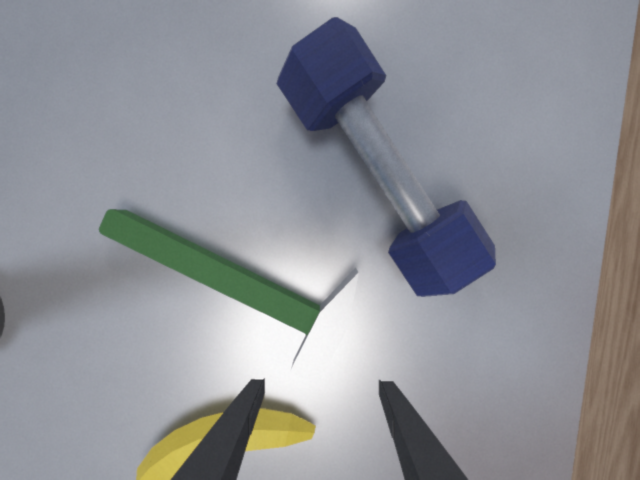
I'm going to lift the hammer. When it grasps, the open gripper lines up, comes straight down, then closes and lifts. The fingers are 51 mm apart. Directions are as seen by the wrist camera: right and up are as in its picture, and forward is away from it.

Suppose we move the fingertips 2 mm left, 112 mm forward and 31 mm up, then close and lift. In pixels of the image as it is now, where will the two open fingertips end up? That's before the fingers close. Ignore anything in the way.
(286, 284) and (350, 285)

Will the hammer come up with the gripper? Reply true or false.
false
